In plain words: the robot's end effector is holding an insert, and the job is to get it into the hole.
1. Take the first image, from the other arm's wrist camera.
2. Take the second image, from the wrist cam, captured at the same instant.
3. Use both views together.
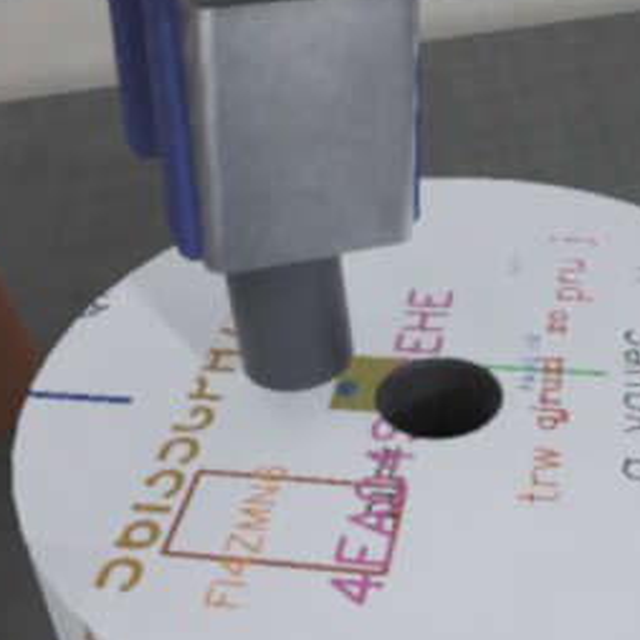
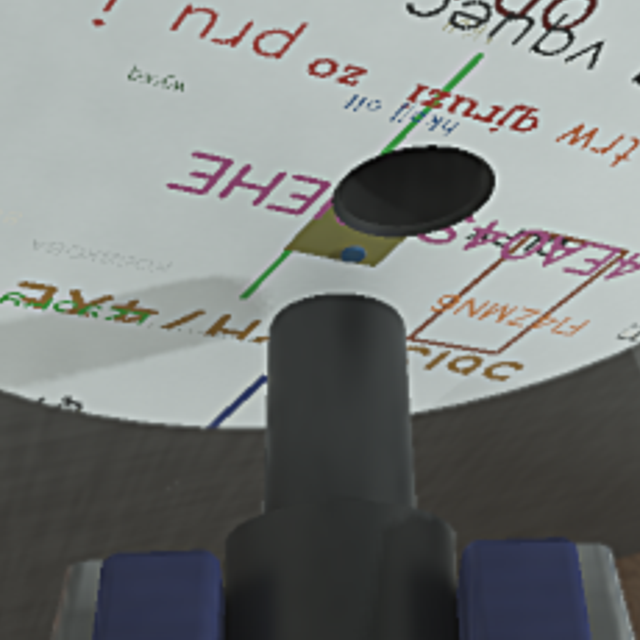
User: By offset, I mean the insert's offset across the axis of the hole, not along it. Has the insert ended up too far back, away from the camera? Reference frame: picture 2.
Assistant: Yes

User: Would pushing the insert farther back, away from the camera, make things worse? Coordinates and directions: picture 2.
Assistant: Yes

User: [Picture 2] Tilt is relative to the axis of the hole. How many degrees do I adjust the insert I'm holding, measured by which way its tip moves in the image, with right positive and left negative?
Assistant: -5°

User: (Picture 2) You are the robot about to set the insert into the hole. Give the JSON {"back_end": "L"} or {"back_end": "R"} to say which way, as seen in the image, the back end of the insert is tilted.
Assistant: {"back_end": "L"}

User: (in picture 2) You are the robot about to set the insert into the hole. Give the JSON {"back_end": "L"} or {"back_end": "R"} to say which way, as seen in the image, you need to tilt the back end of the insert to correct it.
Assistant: {"back_end": "R"}

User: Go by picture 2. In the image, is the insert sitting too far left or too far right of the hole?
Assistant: Left

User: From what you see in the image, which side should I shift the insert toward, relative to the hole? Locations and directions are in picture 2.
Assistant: The right
